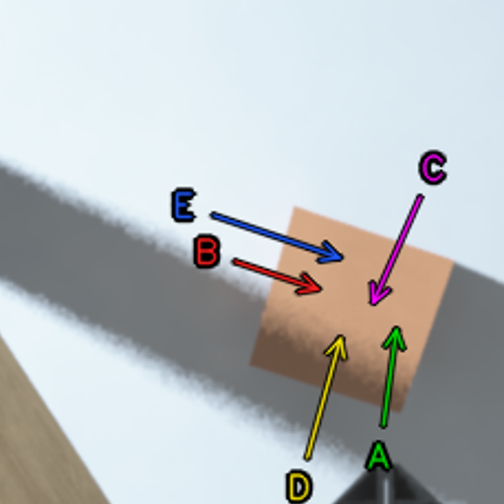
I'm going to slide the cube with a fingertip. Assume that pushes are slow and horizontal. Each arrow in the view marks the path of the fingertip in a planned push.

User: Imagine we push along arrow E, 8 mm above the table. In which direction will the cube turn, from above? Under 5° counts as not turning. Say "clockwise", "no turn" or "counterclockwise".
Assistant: clockwise
